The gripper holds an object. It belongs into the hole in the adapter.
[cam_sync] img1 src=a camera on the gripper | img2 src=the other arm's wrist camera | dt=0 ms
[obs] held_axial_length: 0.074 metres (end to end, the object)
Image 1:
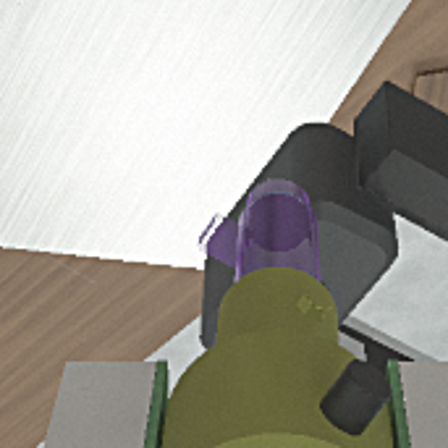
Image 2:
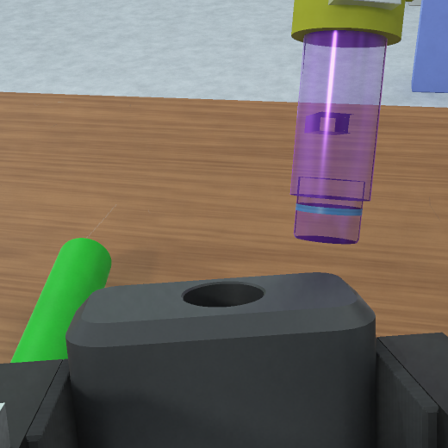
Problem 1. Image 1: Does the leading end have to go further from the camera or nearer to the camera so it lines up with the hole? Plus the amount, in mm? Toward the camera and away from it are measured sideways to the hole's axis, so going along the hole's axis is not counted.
Further, 23.9 mm
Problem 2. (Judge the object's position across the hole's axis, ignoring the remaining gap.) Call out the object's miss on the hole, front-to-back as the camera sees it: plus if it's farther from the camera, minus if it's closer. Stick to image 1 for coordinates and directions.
-23.9 mm
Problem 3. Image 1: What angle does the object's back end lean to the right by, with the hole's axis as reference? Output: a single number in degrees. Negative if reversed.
0
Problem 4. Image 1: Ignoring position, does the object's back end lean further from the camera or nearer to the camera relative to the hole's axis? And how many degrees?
Nearer, 10 deg
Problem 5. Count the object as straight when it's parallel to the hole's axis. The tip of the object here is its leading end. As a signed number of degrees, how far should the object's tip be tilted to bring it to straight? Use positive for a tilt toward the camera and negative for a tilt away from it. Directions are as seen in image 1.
+10°
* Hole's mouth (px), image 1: [296, 298]
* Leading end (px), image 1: [278, 205]
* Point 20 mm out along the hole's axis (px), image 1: [298, 383]
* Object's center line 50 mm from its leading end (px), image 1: [277, 397]
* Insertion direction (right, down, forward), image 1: [-0.01, -0.44, 0.90]
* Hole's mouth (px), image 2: [223, 293]
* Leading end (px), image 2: [325, 239]
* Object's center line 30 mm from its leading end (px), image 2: [343, 55]
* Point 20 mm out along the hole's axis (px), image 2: [215, 155]
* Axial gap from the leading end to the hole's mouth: 3.3 mm
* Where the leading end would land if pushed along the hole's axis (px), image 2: [326, 258]
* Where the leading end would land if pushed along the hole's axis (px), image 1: [278, 193]
